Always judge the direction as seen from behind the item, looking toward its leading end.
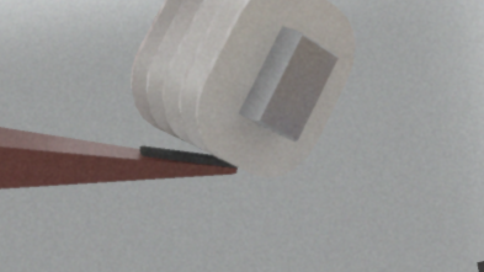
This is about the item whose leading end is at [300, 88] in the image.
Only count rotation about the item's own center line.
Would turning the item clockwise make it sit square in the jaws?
Yes
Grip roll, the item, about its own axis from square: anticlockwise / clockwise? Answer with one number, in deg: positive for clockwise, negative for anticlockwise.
-20
